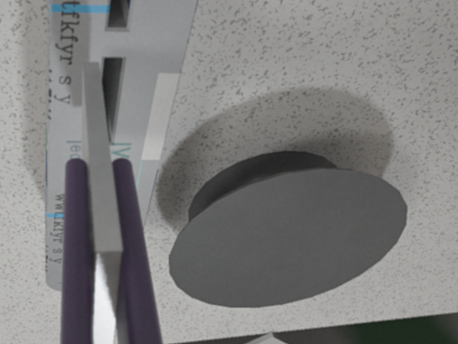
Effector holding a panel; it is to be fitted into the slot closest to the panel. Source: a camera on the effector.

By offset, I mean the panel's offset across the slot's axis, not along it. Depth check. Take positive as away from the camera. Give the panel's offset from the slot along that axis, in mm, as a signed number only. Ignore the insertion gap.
-5.4
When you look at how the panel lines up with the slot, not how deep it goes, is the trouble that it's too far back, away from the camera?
No
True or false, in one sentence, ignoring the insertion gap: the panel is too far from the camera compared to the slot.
False, it is not too far from the camera.
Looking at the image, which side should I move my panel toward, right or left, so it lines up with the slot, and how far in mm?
Right, 4.6 mm
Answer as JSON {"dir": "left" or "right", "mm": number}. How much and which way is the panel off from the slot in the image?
{"dir": "left", "mm": 4.6}
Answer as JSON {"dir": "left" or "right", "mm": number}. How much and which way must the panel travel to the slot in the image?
{"dir": "right", "mm": 4.6}
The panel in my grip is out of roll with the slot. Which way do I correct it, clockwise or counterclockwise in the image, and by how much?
Clockwise, by 3°.
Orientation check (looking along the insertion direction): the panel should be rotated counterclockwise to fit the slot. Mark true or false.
False
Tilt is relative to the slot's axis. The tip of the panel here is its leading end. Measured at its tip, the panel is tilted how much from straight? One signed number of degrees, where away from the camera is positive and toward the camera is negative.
+5°
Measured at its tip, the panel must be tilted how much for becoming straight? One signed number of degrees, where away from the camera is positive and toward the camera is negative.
-5°
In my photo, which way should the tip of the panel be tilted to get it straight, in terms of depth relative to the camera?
Toward the camera
